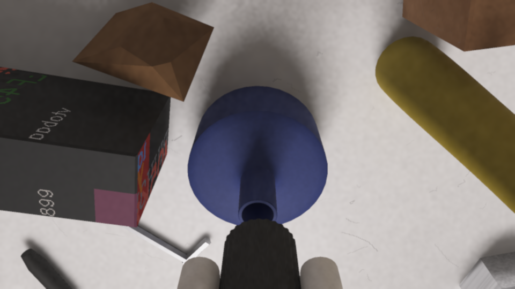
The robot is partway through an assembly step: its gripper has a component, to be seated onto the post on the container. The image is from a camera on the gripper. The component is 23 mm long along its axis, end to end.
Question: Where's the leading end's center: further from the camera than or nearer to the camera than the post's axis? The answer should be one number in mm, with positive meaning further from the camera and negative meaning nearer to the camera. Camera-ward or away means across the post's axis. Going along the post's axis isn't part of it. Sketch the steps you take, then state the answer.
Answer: Leading end at (260, 247), post at (257, 215)
Gap along the axis ≈ 11.6 mm
Pushed straight on, it lands at (259, 216)
Its miss has a component of 1.5 px further from the camera
Scale that way ≈ 2.79 px/mm
Offset = 1.5 / 2.79 = 0.5 mm
=> 0.5

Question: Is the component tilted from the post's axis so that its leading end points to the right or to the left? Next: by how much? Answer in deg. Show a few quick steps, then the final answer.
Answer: Leading end at (260, 247)
10 mm back along its center line: (260, 277)
If it were straight, that would be at (260, 279)
The difference has a component of 0.2 px to the left
At about 4.39 px/mm, that's 0.2 / 4.39 = 0.0 mm
Its rear end leans asin(0.0 / 10) = 0° that way
=> 0°
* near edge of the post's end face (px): (257, 199)
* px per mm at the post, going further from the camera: 2.8
